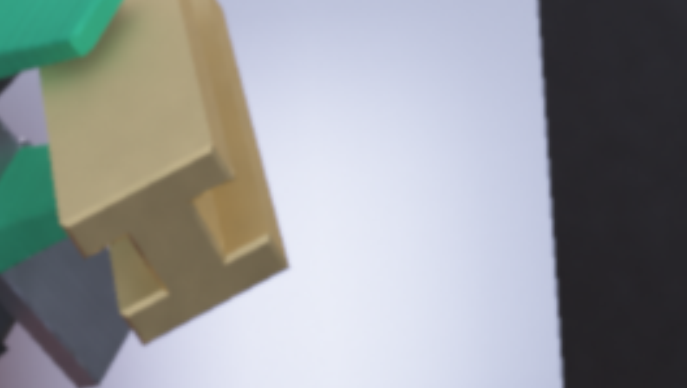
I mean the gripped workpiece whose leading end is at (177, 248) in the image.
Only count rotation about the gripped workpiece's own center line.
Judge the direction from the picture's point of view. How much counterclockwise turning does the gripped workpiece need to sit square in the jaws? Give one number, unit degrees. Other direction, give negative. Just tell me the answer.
6
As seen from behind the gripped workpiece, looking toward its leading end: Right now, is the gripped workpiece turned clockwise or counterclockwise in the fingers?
counterclockwise
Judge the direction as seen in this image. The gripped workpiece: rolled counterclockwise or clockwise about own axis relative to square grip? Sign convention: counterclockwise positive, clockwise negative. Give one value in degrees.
-6
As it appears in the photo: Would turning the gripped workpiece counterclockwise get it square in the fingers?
yes
